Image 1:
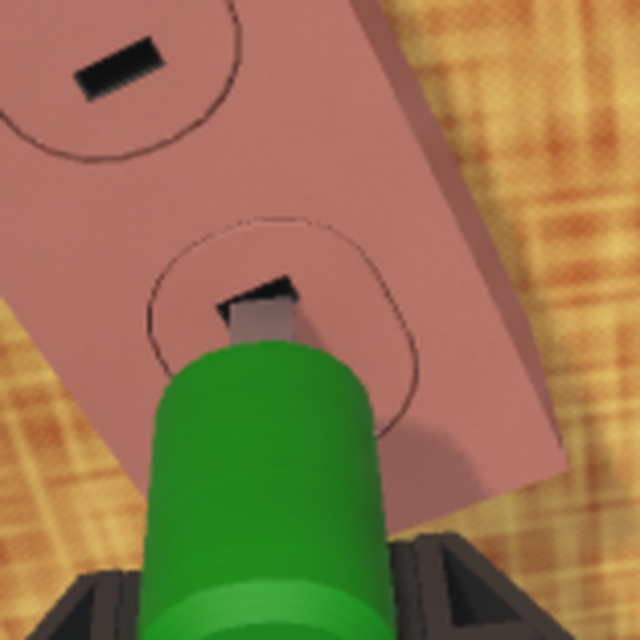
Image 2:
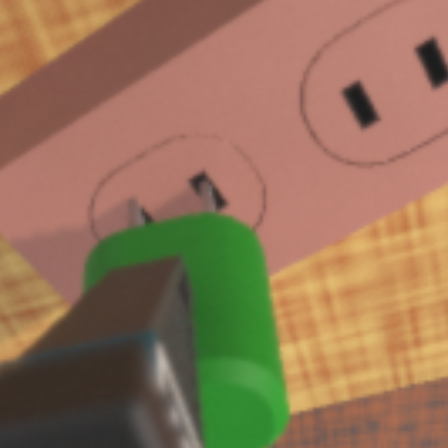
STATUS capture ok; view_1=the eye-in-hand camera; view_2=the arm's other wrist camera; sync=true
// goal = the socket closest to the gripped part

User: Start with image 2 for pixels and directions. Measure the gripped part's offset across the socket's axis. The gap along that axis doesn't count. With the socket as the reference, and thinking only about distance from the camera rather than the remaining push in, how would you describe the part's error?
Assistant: Closer to the camera than the target

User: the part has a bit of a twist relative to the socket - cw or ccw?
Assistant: cw

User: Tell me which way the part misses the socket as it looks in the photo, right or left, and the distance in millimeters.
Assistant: Left, 0.9 millimeters
